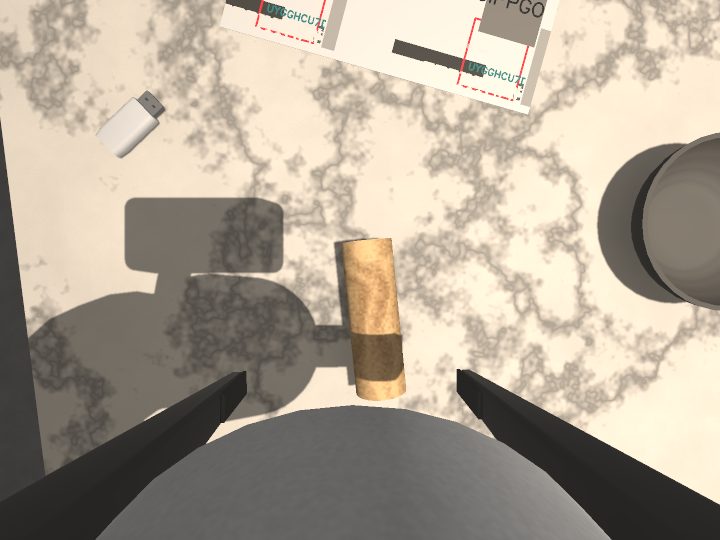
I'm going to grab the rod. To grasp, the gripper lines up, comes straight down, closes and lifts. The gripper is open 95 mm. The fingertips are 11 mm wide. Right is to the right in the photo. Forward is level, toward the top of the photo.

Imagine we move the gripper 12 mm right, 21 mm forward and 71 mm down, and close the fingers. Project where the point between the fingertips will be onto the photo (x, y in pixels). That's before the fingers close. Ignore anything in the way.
(369, 312)

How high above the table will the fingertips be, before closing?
6 mm

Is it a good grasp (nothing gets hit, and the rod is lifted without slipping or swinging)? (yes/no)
yes

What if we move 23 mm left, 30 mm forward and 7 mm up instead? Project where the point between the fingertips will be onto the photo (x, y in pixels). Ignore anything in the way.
(298, 318)

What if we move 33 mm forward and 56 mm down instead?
(352, 295)

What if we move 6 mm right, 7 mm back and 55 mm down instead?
(361, 361)

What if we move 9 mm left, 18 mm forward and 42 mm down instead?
(337, 324)
